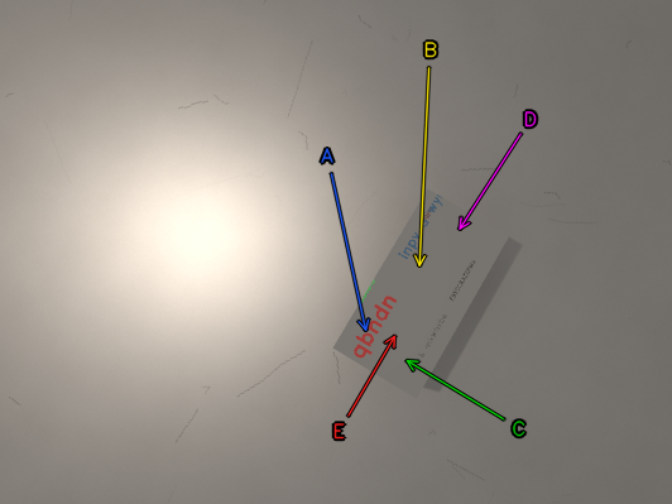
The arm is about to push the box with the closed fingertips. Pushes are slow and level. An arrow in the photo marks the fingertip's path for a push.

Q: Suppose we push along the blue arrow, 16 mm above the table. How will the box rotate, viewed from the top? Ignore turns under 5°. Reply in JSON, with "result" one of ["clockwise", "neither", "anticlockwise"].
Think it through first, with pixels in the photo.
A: The push goes from [331, 173] to [365, 330].
In the photo, it goes mostly down.
The center of mass is at [420, 290].
The push's line passes left of the center of mass.
Pushing down, left of the center of mass, turns it counterclockwise.
Answer: {"result": "anticlockwise"}
